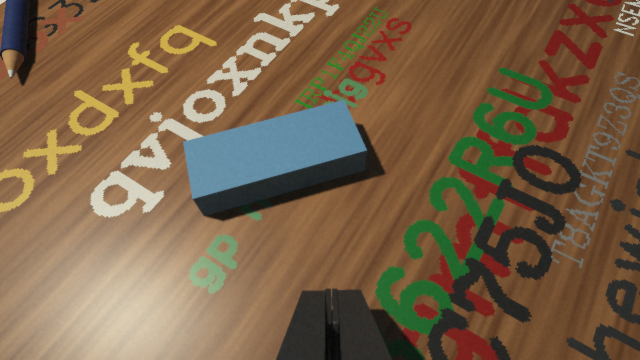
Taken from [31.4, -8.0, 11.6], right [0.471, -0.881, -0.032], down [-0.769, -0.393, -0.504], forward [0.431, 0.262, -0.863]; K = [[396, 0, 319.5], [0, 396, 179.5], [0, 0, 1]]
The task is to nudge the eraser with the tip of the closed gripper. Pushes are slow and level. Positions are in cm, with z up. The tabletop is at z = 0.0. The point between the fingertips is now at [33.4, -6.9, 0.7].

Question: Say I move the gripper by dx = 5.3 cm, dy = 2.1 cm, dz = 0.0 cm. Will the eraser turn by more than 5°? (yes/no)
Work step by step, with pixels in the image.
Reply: The push goes from [332, 310] to [347, 138].
In the image, it goes mostly up.
The center of mass is at [276, 156].
The push's line passes right of the center of mass.
Pushing up, right of the center of mass, turns it counterclockwise.
Answer: yes

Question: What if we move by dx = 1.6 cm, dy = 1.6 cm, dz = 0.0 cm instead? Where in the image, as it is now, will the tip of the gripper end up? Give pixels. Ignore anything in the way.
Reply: [309, 236]

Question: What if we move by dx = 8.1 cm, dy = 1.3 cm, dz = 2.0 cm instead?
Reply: [411, 45]

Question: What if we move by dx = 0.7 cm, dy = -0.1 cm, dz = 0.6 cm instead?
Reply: [349, 284]
